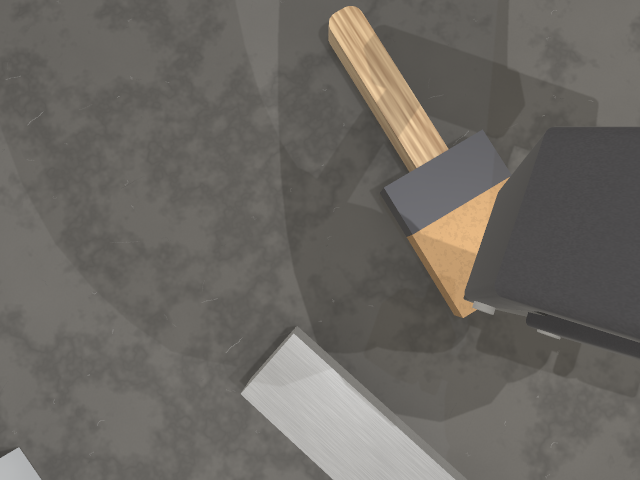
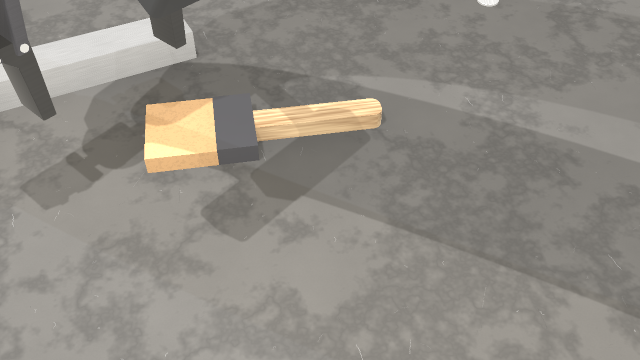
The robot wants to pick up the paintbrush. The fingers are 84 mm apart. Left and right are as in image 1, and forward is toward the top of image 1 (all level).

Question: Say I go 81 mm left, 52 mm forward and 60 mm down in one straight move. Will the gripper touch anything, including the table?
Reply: Yes.
